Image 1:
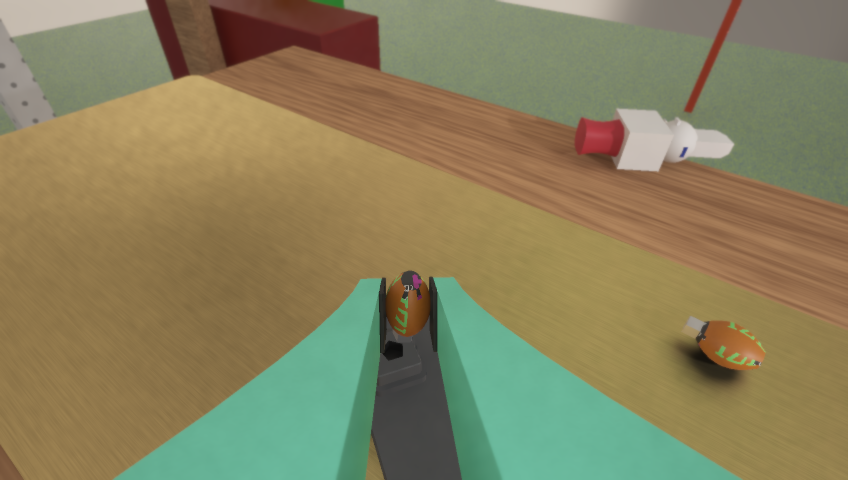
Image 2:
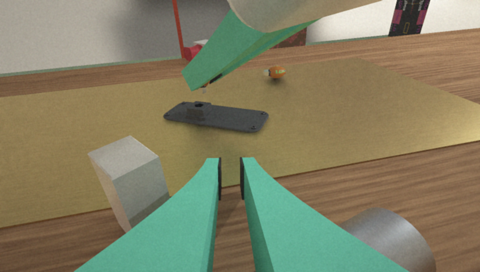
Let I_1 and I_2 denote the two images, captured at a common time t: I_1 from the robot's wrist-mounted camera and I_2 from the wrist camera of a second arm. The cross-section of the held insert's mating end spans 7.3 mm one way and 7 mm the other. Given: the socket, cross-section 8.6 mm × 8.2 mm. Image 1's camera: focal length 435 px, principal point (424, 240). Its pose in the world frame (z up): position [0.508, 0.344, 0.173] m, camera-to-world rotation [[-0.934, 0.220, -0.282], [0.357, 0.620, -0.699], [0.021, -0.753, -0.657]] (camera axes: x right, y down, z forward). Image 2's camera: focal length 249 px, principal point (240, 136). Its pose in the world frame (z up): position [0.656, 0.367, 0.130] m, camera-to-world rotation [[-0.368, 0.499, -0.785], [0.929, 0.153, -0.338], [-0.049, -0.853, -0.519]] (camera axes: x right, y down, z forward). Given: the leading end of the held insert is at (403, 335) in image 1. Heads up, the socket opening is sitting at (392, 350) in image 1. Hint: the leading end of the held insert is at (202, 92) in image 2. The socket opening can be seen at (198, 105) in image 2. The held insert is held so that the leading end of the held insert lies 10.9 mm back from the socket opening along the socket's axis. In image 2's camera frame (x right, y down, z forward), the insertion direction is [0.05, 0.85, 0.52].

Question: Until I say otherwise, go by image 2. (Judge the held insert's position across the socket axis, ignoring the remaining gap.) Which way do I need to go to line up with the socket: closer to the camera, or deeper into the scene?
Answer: Closer to the camera.

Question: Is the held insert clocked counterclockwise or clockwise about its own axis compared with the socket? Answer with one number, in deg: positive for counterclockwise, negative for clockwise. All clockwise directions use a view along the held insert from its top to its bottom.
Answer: -15

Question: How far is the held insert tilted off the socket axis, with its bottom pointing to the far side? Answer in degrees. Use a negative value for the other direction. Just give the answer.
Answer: -5

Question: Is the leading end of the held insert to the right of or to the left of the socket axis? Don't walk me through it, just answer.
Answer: right

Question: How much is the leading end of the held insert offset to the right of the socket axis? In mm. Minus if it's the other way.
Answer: 4
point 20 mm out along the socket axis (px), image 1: (390, 314)
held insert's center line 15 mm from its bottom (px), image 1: (407, 305)
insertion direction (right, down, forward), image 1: [-0.02, 0.75, 0.66]
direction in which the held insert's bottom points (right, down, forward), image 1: [-0.12, 0.77, 0.62]
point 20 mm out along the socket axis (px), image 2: (195, 83)
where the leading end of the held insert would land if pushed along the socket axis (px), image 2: (203, 104)
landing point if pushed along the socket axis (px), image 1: (403, 354)

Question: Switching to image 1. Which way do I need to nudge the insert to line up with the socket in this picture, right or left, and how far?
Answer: Left, 4 mm

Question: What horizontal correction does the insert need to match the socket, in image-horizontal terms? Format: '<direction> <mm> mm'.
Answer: left 4 mm

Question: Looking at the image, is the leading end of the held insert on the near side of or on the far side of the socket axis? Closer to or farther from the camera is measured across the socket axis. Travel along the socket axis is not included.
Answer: near side

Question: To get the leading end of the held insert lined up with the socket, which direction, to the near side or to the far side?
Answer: far side
